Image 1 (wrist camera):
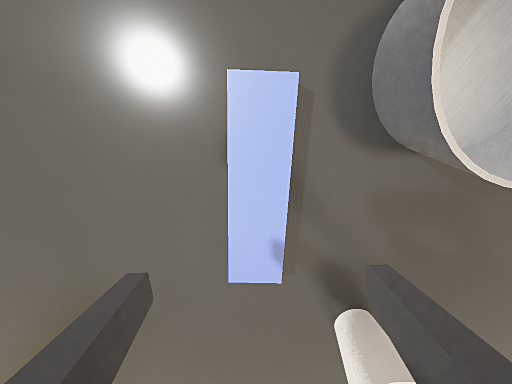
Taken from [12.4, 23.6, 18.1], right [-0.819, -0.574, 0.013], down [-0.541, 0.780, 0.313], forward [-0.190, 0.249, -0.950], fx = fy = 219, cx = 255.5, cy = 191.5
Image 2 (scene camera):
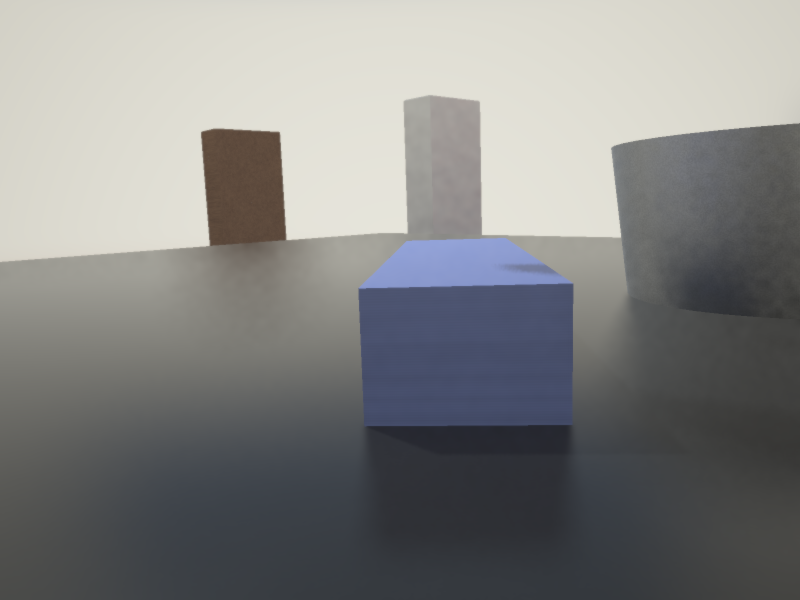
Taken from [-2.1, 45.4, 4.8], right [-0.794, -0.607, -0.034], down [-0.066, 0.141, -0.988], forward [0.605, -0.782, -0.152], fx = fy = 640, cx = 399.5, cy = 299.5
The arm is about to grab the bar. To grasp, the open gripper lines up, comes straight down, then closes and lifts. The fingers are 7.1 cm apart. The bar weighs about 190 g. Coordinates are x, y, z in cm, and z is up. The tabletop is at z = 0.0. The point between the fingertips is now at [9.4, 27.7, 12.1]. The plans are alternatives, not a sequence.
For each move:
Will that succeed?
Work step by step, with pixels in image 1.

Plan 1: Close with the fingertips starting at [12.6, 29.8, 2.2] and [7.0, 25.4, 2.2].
Open fingertips: [204, 188] and [298, 183]
Their height above the table: 2.2 cm
Way in: clear.
The fingers overlap it by 0.8 cm from their tips.
Width at the pads: 4.4 cm
Once gripped, the pads press on it head-on.
Weight: about 190 g
Center of mass: [258, 187], 0.4 cm horizontally from the middle of where it's gripped
The pads can hold that.
Answer: Yes

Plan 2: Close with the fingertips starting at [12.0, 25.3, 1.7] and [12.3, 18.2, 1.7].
Open fingertips: [244, 142] and [301, 48]
Their height above the table: 1.7 cm
Way in: a finger hits the bar at [246, 153].
Answer: No

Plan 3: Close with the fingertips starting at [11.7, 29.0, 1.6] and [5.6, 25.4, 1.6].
Open fingertips: [221, 183] and [310, 190]
Their height above the table: 1.6 cm
Way in: clear.
The fingers overlap it by 1.4 cm from their tips.
Width at the pads: 4.3 cm
Once gripped, the pads press on it head-on.
Weight: about 190 g
Center of mass: [258, 187], 0.1 cm horizontally from the middle of where it's gripped
The pads can hold that.
Answer: Yes

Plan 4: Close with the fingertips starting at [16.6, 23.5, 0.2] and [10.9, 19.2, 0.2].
Open fingertips: [207, 83] and [304, 80]
Their height above the table: 0.2 cm
Way in: clear.
The fingers overlap it by 2.8 cm from their tips.
Width at the pads: 4.3 cm
Once gripped, the pads press on it head-on.
Weight: about 190 g
Center of mass: [258, 187], 7.8 cm horizontally from the middle of where it's gripped
The pads can hold that.
Answer: Yes

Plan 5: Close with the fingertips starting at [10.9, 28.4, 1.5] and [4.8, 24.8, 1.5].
Open fingertips: [234, 183] and [323, 189]
Their height above the table: 1.5 cm
Way in: a finger hits the bar at [227, 195].
Answer: No

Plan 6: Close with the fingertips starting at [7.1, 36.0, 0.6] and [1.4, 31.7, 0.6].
Open fingertips: [224, 266] and [299, 263]
Their height above the table: 0.6 cm
Way in: clear.
The fingers overlap it by 2.5 cm from their tips.
Width at the pads: 4.3 cm
Once gripped, the pads press on it head-on.
Weight: about 190 g
Center of mass: [258, 187], 7.9 cm horizontally from the middle of where it's gripped
The pads can hold that.
Answer: Yes
